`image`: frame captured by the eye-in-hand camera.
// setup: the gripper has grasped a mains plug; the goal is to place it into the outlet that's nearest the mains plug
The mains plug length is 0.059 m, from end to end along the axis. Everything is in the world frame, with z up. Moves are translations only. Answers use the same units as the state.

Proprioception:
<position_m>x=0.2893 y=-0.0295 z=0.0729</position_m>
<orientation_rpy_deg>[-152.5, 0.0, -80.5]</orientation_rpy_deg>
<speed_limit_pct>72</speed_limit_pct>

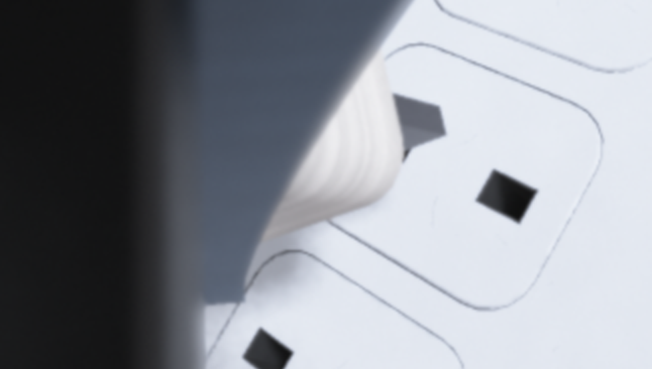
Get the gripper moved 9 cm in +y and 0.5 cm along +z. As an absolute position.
x=0.2893 y=0.0605 z=0.0779
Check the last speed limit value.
72%
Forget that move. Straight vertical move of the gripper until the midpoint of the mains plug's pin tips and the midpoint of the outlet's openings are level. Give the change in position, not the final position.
x=0.0000 y=0.0000 z=-0.0222
